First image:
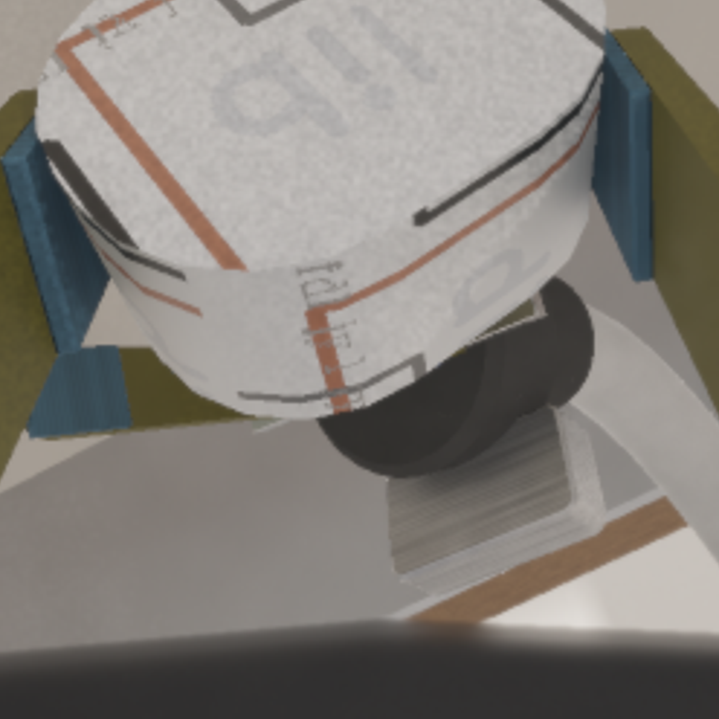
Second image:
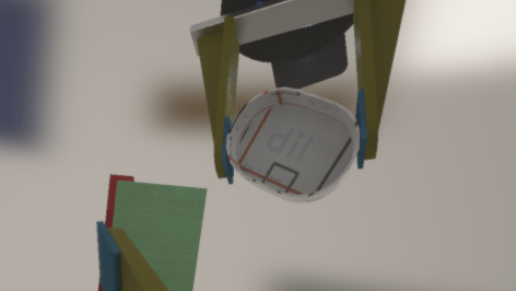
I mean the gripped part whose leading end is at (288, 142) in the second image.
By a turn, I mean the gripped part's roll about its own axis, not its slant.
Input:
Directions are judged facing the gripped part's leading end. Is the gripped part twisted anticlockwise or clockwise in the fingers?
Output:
Clockwise
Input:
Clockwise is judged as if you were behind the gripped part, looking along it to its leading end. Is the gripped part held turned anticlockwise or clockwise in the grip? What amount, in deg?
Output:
Anticlockwise, 32°
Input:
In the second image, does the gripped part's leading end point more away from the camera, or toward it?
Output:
Toward
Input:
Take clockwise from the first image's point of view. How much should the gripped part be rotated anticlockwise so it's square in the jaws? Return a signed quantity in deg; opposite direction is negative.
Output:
-32
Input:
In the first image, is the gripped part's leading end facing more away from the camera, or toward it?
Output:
Away
